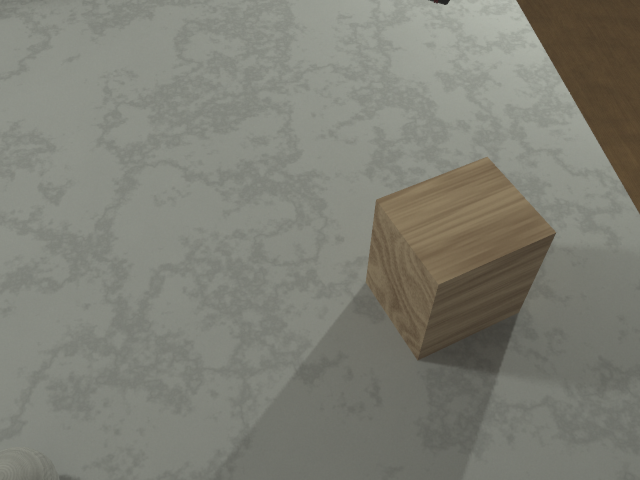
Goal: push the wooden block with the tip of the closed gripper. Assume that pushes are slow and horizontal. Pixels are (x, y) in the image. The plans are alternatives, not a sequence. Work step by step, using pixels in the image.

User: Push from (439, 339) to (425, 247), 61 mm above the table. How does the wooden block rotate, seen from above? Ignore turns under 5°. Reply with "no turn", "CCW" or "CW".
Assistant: Center of mass: (452, 259)
Looking along the push, its line passes 19 mm left of the center of mass.
Pushing on the left turns it clockwise.
Answer: CW

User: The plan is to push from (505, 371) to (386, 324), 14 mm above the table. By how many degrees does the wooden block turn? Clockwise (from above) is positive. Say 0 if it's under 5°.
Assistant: Center of mass: (452, 259)
Looking along the push, its line passes 42 mm left of the center of mass.
Pushing on the left turns it clockwise.
Answer: 37

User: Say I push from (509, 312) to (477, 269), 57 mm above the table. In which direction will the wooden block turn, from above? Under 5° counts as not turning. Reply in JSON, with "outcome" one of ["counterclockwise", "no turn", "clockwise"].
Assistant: Center of mass: (452, 259)
The line of the push goes through the center of mass.
That leaves almost no lever to turn it.
Answer: {"outcome": "no turn"}
